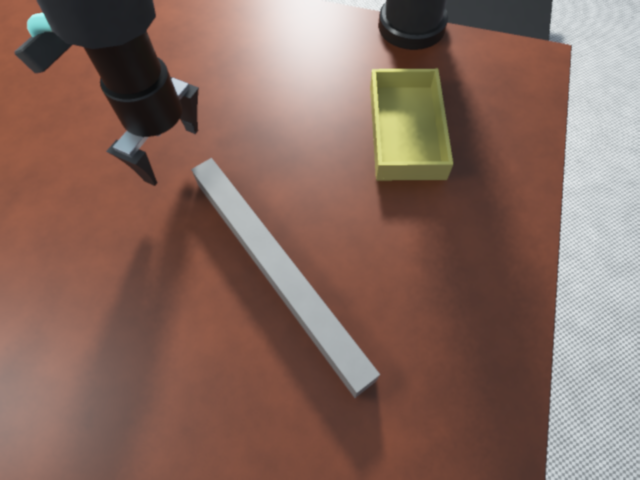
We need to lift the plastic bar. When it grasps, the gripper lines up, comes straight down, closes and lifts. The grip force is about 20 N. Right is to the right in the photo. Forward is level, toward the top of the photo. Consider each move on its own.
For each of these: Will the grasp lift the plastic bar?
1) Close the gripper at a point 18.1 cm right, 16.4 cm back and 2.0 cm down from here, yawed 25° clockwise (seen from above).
No.
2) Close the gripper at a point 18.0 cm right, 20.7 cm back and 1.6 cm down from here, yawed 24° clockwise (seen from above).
Yes.
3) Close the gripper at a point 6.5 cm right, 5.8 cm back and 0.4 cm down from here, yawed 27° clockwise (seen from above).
Yes.
